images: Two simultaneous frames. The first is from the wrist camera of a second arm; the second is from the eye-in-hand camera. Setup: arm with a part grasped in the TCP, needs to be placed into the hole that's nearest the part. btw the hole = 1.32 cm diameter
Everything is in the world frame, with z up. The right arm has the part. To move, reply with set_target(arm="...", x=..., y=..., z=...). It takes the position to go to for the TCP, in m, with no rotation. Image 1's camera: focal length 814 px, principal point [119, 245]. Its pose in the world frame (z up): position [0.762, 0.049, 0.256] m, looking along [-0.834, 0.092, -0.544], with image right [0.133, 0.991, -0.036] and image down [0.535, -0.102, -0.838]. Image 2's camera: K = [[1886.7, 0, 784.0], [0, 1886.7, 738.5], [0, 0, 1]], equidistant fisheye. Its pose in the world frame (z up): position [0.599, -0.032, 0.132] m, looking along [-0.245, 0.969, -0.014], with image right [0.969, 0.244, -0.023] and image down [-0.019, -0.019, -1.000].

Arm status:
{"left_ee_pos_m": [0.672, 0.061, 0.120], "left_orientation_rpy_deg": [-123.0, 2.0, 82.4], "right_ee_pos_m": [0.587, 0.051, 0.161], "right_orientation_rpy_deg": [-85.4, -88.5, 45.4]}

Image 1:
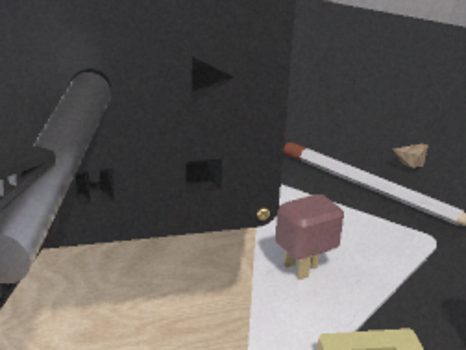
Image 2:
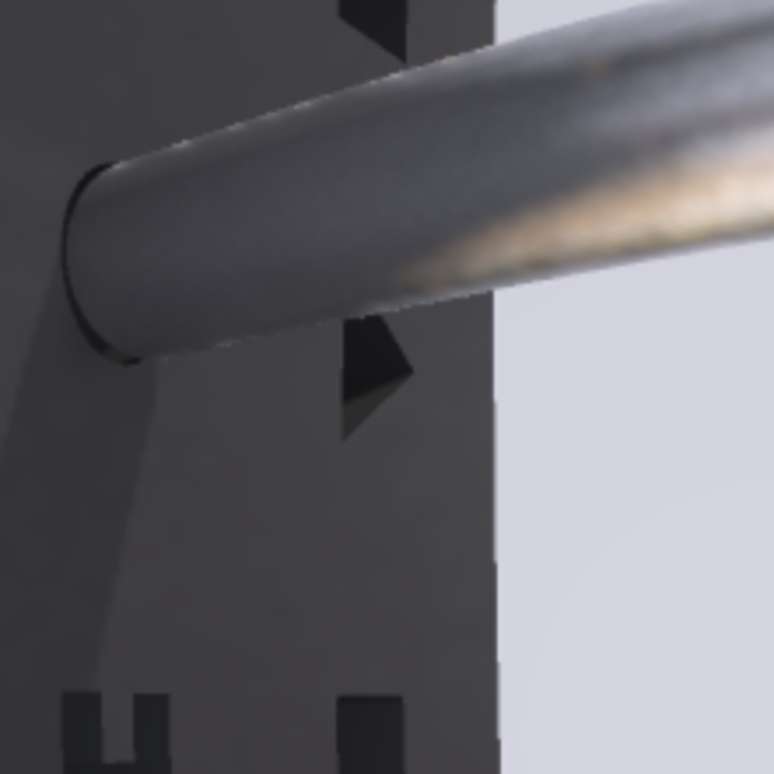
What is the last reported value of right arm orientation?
[-85.4, -88.5, 45.4]

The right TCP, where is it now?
[0.587, 0.051, 0.161]

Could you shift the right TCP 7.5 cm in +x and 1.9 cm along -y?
set_target(arm="right", x=0.662, y=0.032, z=0.161)
